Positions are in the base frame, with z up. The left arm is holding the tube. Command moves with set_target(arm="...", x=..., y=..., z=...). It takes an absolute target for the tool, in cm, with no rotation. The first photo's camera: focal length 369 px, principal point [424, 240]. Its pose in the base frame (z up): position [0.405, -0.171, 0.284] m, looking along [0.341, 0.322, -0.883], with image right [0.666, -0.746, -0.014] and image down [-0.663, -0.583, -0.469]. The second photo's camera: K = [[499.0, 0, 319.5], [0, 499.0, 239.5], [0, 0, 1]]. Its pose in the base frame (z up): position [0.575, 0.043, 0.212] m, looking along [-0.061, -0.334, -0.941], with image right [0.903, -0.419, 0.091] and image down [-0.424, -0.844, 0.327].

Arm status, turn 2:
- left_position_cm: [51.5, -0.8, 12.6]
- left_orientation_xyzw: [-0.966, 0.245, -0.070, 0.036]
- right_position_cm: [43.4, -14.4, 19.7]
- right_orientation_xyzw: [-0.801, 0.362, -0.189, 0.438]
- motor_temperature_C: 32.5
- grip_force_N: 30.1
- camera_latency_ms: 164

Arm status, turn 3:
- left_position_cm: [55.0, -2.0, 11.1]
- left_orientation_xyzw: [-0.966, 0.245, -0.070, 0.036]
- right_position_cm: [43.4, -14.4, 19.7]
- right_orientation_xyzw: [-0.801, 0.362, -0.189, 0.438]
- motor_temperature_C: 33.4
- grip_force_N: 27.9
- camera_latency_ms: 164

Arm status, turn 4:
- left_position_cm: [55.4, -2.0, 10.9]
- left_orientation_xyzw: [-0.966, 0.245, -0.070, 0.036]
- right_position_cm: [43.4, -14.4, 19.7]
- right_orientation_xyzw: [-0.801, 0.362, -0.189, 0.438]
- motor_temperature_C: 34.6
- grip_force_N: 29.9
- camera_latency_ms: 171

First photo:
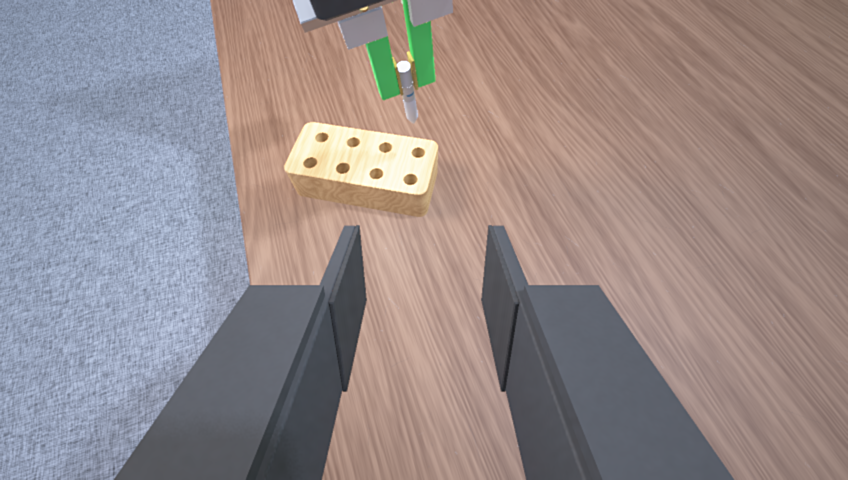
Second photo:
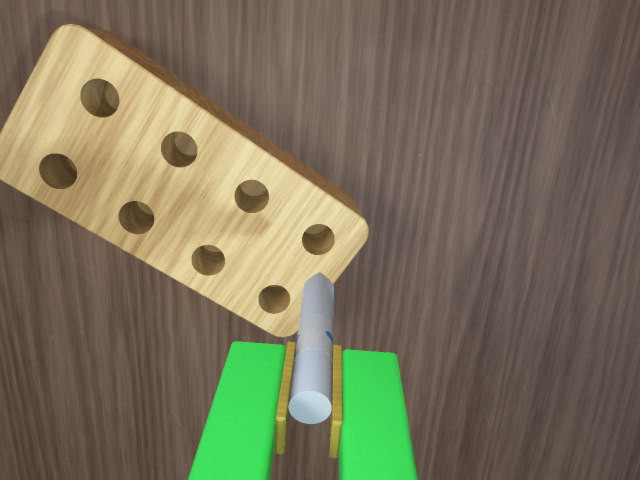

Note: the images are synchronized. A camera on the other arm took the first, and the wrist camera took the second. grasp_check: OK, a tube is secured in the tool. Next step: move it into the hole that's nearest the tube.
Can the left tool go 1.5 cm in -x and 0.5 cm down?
set_target(arm="left", x=53.9, y=-2.0, z=10.4)
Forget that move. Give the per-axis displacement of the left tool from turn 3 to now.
[0.4, 0.0, -0.2]
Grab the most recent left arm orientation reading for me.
[-0.966, 0.245, -0.070, 0.036]
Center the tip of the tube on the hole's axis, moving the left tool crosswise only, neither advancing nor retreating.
set_target(arm="left", x=55.6, y=-2.2, z=10.9)
